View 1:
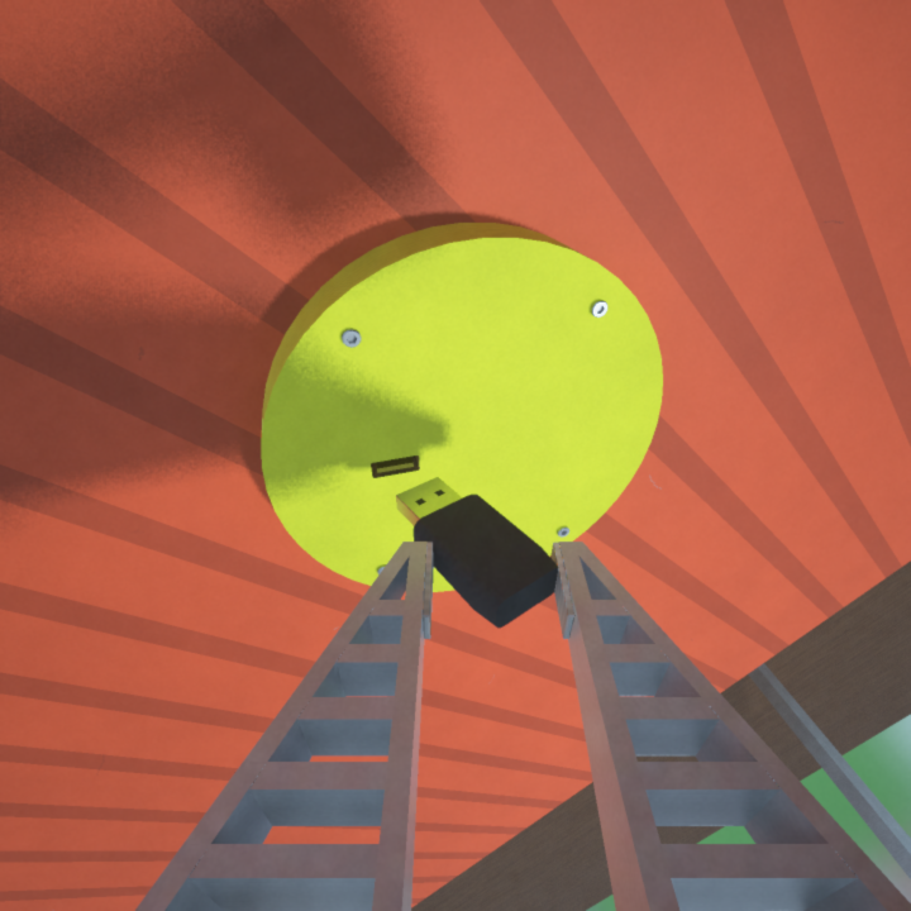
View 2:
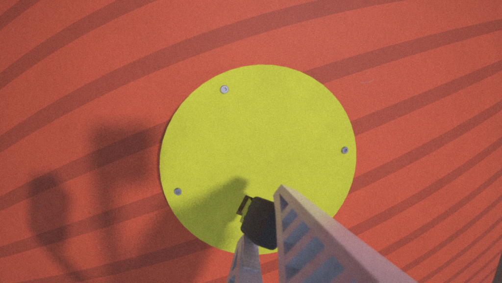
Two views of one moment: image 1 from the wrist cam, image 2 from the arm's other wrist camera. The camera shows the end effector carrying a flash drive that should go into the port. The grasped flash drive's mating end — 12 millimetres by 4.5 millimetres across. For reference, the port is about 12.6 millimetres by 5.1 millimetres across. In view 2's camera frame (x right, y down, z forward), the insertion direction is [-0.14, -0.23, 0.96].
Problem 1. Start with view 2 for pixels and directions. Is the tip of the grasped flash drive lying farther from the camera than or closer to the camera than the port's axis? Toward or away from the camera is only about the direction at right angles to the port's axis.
closer

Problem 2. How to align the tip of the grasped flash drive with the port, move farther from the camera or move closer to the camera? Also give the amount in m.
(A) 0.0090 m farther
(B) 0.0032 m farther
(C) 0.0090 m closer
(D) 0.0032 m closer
B

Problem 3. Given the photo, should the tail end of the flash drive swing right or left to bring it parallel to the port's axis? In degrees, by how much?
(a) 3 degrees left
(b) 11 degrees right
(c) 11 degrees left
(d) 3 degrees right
c

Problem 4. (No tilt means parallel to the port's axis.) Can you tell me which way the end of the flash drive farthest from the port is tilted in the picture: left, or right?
Right

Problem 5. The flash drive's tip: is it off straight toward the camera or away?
Away, by 17°.

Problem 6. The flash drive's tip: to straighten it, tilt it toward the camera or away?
Toward, by 17°.

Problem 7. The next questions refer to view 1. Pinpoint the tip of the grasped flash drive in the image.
x=417, y=492

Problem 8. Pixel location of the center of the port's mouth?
x=395, y=466

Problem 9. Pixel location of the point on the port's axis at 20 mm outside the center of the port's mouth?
x=411, y=517

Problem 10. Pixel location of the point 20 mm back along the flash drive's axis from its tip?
x=467, y=539

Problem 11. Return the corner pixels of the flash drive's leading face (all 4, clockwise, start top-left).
x=395, y=494, x=437, y=475, x=438, y=490, x=396, y=509

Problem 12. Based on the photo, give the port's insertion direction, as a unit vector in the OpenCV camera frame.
[-0.27, -0.57, 0.78]

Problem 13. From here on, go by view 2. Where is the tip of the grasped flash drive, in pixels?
x=247, y=212

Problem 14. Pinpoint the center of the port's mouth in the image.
x=244, y=205

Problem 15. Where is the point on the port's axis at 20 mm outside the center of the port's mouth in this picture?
x=249, y=224

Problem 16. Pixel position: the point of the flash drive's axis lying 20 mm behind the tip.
x=259, y=219

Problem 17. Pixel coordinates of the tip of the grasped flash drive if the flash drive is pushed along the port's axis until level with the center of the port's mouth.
x=244, y=200

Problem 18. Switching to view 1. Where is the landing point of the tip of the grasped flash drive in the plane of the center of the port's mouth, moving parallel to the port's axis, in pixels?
x=406, y=460
